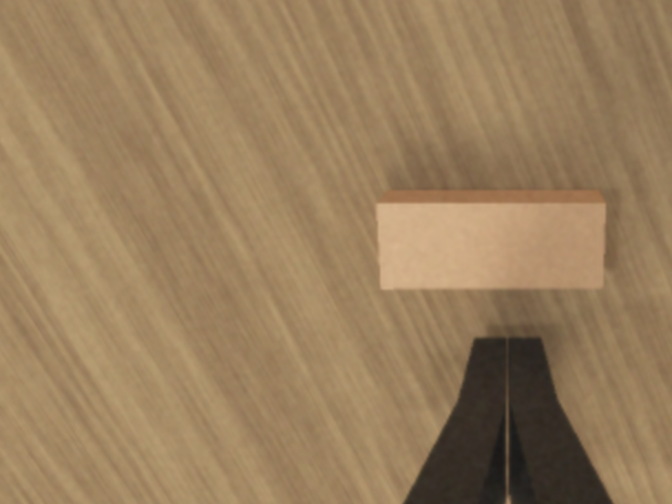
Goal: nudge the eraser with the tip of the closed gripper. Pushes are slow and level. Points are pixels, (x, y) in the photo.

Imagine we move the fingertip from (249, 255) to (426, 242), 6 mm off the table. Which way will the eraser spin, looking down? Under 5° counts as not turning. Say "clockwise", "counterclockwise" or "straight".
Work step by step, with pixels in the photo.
In the photo, it goes mostly right.
The center of mass is at (492, 238).
The push's line passes through the center of mass.
Pushing right, through the center of mass, slides it with almost no turn.
Answer: straight
